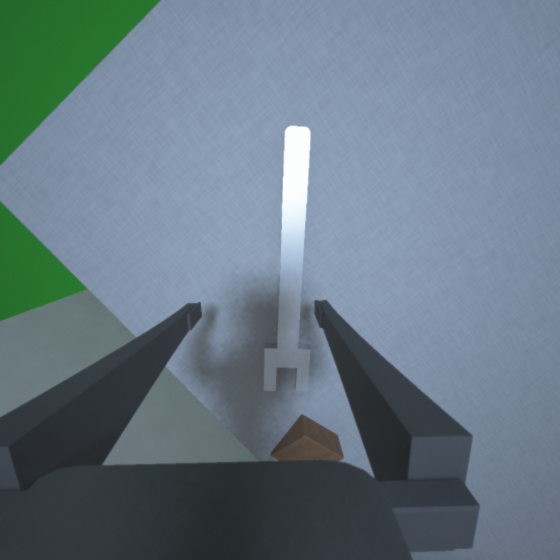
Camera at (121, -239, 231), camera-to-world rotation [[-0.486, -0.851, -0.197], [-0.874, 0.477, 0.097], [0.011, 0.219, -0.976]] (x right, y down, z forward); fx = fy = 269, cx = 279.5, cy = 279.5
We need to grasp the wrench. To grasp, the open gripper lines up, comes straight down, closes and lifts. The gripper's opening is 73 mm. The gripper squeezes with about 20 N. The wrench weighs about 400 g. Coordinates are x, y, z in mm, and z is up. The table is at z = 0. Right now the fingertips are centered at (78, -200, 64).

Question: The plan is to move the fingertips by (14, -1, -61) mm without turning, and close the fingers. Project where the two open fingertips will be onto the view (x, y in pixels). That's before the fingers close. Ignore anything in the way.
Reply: (212, 272) and (297, 270)

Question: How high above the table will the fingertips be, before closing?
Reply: 3 mm

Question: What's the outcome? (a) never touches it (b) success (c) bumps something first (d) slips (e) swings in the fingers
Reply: c
